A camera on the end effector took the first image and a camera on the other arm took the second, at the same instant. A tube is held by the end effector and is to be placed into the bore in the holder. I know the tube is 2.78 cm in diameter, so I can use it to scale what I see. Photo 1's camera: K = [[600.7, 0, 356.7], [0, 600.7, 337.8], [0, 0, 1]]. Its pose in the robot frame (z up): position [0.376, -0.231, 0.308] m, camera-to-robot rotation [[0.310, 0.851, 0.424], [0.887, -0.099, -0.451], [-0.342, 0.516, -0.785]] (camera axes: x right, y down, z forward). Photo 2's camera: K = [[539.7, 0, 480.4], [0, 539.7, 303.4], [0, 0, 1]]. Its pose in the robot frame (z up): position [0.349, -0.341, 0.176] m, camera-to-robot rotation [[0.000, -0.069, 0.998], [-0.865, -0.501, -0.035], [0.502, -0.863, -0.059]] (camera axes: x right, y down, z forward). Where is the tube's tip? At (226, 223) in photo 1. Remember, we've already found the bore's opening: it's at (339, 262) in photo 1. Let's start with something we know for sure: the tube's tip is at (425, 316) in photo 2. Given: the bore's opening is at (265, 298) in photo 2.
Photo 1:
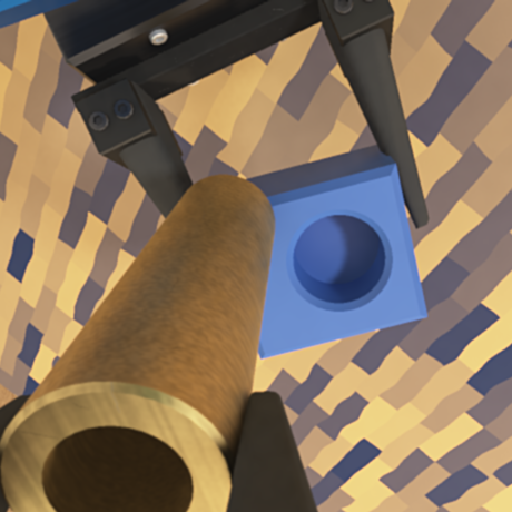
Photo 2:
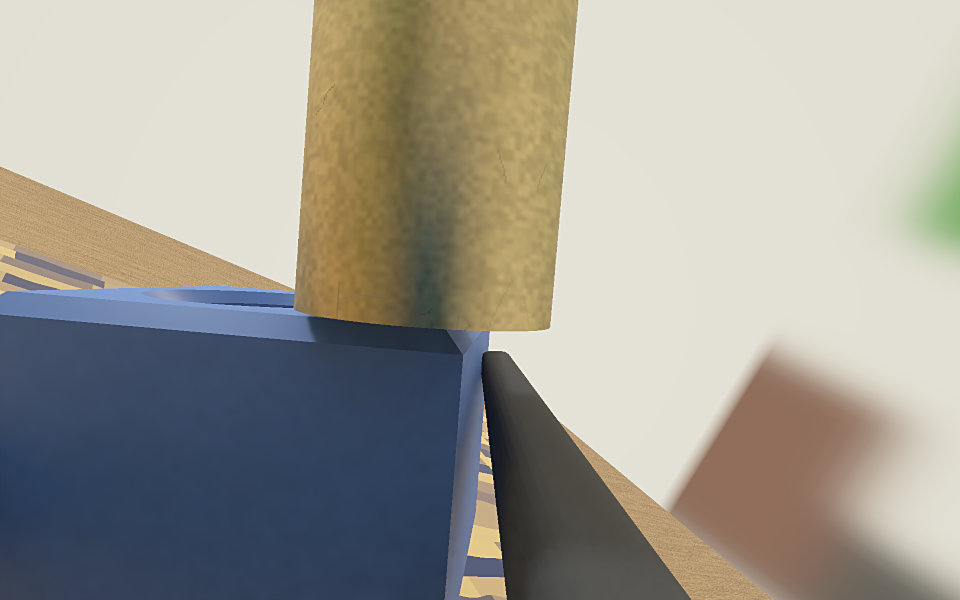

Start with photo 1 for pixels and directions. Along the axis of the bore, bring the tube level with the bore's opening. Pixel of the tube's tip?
(227, 222)

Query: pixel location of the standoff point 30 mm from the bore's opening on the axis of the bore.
(346, 300)

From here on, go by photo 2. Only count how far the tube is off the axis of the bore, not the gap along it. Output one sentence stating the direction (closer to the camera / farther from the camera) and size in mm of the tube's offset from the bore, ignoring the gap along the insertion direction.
The tube is 29 mm closer to the camera.

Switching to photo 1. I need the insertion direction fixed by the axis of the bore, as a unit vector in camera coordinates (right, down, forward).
[-0.08, -0.44, 0.90]

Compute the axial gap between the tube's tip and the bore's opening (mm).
1

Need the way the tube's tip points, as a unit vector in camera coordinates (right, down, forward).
[-0.08, -0.44, 0.89]

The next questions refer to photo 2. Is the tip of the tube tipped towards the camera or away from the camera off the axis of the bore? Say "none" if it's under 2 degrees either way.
none

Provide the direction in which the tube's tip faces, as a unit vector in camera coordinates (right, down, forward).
[-0.08, 1.00, 0.04]

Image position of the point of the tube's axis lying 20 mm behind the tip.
(439, 135)

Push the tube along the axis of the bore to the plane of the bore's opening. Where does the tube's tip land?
(424, 325)

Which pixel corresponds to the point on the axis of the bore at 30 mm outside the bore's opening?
(276, 99)

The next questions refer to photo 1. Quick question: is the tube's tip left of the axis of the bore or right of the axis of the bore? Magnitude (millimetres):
34 mm left

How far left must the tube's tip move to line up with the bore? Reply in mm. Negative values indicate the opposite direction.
-34
